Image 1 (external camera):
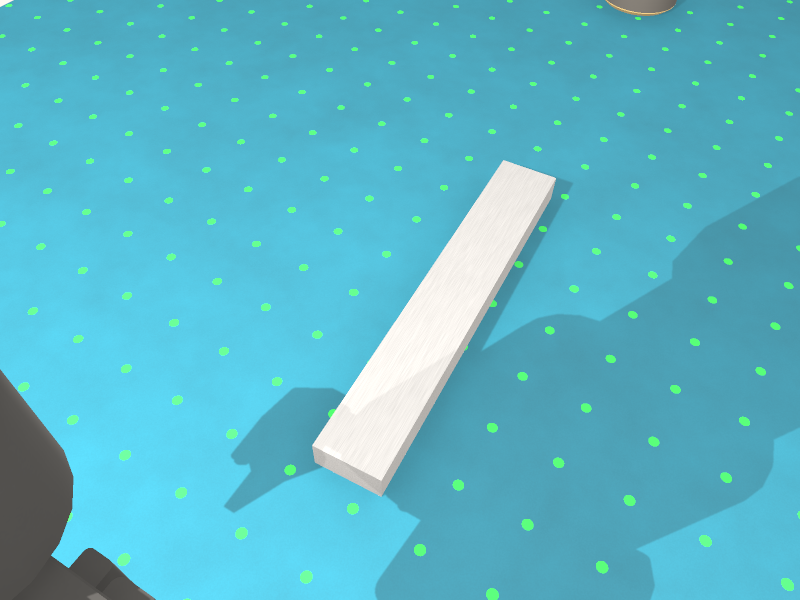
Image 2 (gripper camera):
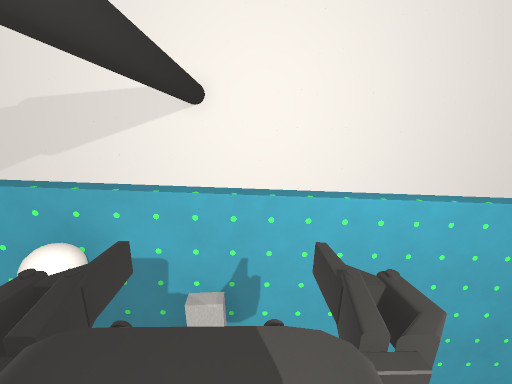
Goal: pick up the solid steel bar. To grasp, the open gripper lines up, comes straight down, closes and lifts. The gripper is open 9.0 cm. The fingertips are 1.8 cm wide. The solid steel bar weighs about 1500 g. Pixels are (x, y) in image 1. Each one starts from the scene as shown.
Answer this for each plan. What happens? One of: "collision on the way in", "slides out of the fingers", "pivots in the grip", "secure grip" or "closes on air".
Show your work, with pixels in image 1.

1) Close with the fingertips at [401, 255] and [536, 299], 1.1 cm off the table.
Way in: clear.
The fingers overlap it by 0.8 cm from their tips.
Width at the pads: 4.1 cm
Once gripped, the pads press on it about 5° from head-on.
Weight: about 1500 g
Center of mass: [452, 300], 2.0 cm horizontally from the middle of where it's gripped
That's more twist than the pads can resist.
Answer: pivots in the grip

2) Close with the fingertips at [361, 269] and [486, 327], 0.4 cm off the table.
Way in: clear.
The fingers overlap it by 1.6 cm from their tips.
Width at the pads: 3.9 cm
Once gripped, the pads press on it head-on.
Weight: about 1500 g
Center of mass: [452, 300], 0.4 cm horizontally from the middle of where it's gripped
The pads can hold that.
Answer: secure grip
